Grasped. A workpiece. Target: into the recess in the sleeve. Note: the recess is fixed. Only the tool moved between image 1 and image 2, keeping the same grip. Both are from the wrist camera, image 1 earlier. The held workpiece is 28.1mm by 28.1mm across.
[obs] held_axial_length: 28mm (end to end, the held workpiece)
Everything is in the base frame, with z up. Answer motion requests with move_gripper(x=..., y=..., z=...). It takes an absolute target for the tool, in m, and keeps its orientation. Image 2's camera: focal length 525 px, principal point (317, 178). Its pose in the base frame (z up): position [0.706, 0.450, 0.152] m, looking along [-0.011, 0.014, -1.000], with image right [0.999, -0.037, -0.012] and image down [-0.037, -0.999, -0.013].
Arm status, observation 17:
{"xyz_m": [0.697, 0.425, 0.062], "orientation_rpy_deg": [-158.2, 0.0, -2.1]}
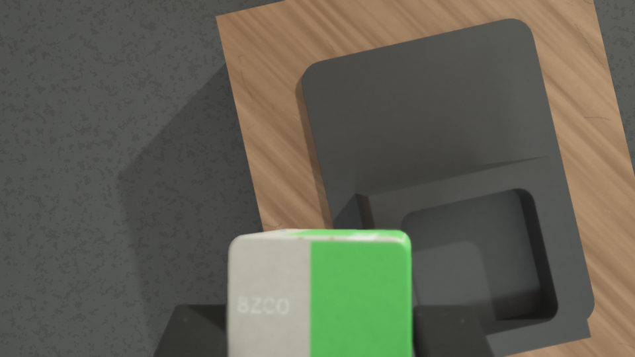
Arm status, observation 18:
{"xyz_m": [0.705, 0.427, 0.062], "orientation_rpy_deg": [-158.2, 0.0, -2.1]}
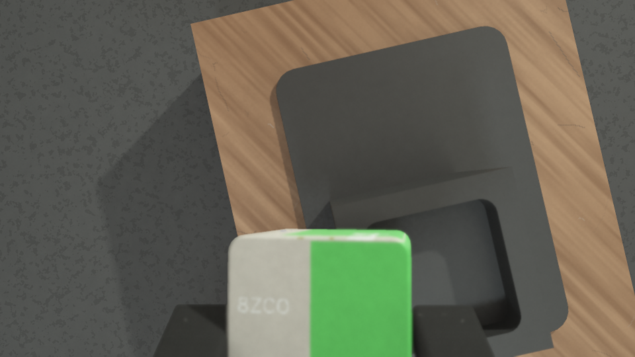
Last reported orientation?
[-158.2, 0.0, -2.1]
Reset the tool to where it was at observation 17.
move_gripper(x=0.697, y=0.425, z=0.062)
